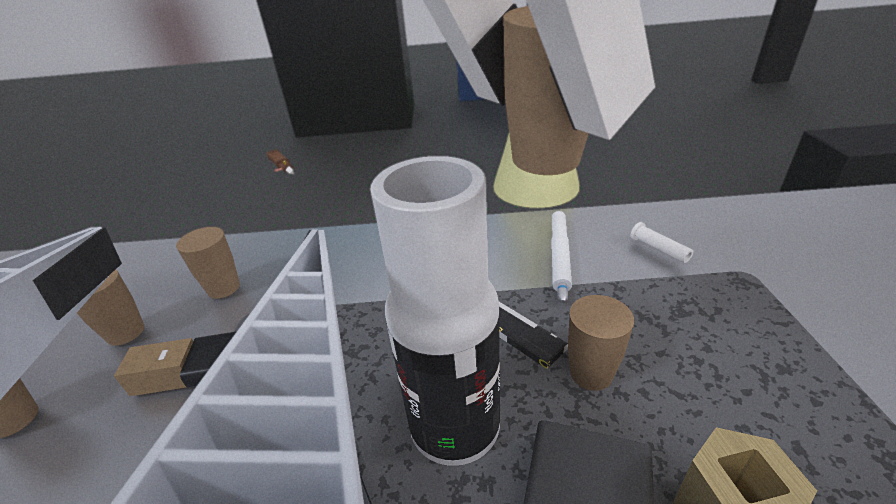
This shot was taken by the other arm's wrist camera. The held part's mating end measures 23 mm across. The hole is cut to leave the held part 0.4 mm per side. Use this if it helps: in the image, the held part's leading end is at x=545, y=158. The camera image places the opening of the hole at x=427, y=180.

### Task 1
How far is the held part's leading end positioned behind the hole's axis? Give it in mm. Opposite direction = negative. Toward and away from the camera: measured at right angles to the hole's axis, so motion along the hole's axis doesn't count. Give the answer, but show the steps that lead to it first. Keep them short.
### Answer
Tip at x=545, y=158, hole at x=427, y=180
Gap along the axis ≈ 0.9 mm
Pushed straight in, it lands at x=545, y=161
Its miss has a component of 13.6 px away from the viewer
Scale that way ≈ 1.67 px/mm
Offset = 13.6 / 1.67 = 8.1 mm
Final answer: +8.1
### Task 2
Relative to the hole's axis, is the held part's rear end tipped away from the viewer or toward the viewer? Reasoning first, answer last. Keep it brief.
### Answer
Tip at x=545, y=158
20 mm back along its center line: x=552, y=84
If it were straight, that would be at x=550, y=83
The difference has a component of 1.4 px toward the viewer
At about 1.31 px/mm, that's 1.4 / 1.31 = 1.1 mm
Its rear end leans asin(1.1 / 20) = 3° that way, so its tip points away from the viewer
Final answer: toward
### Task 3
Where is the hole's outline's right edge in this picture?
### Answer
x=472, y=178
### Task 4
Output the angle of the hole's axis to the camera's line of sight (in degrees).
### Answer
63 degrees
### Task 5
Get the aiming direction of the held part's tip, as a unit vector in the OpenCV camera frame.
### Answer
[0.06, 0.77, 0.63]
